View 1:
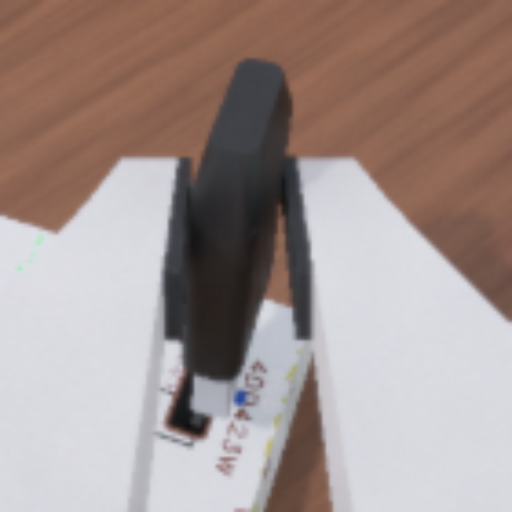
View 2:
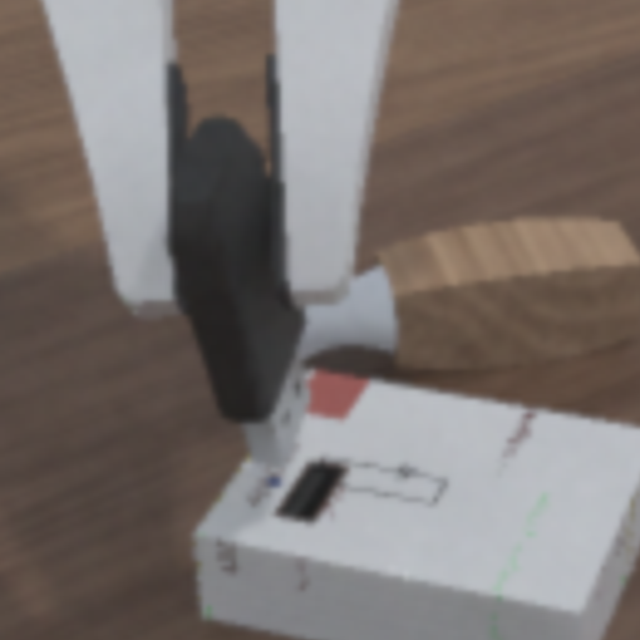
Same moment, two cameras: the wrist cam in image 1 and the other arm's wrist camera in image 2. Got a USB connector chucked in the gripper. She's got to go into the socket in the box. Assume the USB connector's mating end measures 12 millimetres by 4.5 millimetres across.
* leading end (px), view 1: (222, 373)
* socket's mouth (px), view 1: (201, 384)
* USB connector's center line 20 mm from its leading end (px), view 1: (232, 269)
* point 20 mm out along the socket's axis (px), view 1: (186, 326)
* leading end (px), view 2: (283, 431)
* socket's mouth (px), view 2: (312, 491)
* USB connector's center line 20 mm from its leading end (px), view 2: (251, 322)
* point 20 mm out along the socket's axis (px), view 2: (304, 359)
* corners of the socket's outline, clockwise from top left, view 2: (312, 461), (346, 468), (312, 521), (276, 514)
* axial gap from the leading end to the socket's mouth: 8.3 mm
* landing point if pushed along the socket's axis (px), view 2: (286, 484)
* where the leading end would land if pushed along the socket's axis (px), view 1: (227, 396)
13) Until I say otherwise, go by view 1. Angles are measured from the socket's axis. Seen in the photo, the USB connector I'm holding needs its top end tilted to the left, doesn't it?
Yes
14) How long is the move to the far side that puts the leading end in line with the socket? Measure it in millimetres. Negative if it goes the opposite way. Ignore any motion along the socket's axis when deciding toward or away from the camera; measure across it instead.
2.3
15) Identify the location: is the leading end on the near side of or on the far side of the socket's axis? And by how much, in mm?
near side, 2.3 mm
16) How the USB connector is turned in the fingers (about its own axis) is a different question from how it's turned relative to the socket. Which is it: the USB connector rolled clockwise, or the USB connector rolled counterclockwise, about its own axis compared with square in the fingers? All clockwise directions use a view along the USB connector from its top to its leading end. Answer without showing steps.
clockwise
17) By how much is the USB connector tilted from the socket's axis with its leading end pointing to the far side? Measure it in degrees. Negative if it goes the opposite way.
-13
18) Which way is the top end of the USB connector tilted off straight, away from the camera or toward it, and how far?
Away from the camera, 13 degrees
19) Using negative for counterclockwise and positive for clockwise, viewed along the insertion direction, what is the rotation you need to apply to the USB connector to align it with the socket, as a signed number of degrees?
+4°
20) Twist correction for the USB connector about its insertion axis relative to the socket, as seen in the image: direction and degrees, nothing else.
clockwise 4°
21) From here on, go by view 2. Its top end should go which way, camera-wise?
Away from the camera.
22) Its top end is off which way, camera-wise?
Toward the camera.
